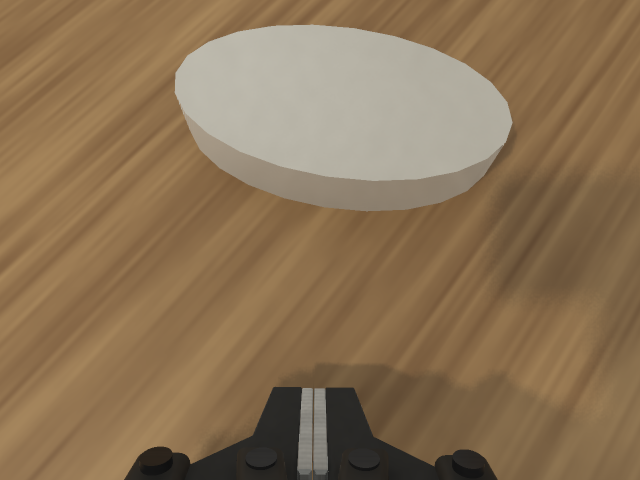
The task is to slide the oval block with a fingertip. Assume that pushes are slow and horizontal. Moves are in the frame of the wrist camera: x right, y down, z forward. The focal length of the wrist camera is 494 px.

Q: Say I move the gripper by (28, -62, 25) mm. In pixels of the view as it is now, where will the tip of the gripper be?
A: (424, 151)

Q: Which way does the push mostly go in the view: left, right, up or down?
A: up

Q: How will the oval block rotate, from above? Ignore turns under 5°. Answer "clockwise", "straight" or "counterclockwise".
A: counterclockwise

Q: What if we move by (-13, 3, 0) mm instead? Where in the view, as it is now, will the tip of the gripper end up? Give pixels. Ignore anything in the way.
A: (247, 453)

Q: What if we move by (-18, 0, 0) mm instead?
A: (224, 436)

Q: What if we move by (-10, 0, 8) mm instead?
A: (267, 421)
